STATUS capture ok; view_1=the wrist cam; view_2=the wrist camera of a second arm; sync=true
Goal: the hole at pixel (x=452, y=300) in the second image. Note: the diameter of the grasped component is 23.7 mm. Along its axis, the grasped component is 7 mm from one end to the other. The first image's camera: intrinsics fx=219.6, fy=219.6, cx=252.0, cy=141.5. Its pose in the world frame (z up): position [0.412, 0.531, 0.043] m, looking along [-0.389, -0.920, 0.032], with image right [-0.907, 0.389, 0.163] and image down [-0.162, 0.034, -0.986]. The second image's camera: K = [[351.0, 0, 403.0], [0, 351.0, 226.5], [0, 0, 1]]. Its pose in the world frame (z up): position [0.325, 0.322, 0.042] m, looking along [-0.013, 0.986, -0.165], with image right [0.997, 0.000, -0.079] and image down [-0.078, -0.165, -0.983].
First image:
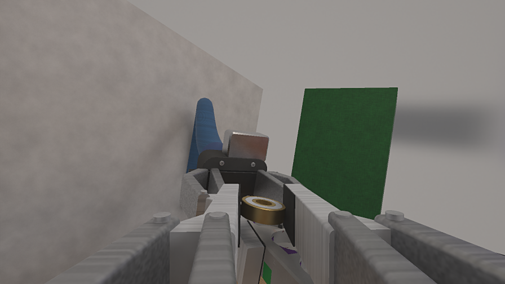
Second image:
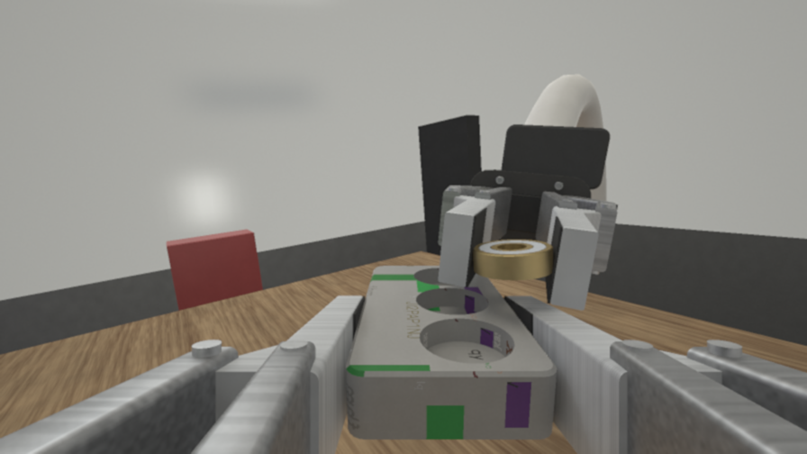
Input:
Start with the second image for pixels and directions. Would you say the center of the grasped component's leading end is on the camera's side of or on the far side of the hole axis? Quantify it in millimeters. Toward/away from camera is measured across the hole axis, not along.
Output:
Camera's side, 1 mm

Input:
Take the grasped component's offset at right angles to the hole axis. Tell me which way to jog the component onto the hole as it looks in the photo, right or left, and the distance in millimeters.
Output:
Left, 19 millimeters

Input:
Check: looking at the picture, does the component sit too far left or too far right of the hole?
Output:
Too far right

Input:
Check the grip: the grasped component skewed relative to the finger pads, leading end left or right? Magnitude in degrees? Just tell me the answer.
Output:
Right, 10°

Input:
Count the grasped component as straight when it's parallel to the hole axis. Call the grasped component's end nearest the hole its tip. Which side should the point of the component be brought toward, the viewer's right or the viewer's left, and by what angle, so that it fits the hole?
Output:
The viewer's left, 5°

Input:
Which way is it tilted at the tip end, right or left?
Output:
right
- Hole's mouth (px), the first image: (293, 239)
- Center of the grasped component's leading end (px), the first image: (261, 215)
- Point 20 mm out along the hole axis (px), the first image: (296, 202)
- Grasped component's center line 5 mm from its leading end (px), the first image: (263, 206)
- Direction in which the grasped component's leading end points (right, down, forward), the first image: [-0.18, 0.98, -0.01]
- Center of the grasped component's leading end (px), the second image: (512, 269)
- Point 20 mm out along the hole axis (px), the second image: (453, 241)
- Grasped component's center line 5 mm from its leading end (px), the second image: (511, 253)
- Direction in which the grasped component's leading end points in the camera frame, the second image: [0.08, 0.99, 0.14]
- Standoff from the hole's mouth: 12 mm
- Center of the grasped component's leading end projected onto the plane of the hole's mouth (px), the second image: (510, 305)
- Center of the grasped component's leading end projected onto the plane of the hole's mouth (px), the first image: (259, 238)
